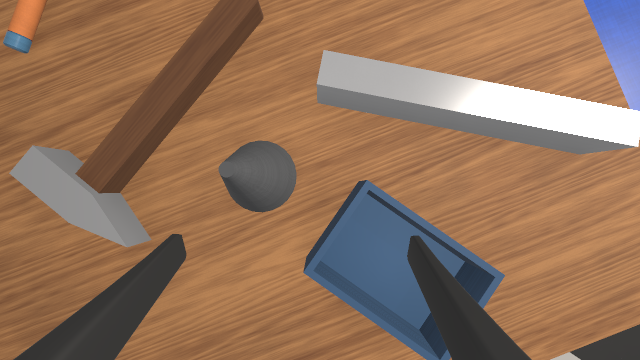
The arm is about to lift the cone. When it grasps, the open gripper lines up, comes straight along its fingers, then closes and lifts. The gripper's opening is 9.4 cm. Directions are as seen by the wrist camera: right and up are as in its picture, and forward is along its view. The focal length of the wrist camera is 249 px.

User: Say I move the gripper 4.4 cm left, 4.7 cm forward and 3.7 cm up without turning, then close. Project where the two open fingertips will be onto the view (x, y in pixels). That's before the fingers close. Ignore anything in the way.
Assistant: (153, 163) and (308, 164)

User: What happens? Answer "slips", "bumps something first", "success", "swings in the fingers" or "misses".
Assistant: success

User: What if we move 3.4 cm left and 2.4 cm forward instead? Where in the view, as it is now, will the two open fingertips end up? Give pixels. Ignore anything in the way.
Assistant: (143, 232) and (326, 234)

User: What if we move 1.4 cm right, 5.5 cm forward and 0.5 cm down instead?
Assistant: (252, 229) and (399, 230)
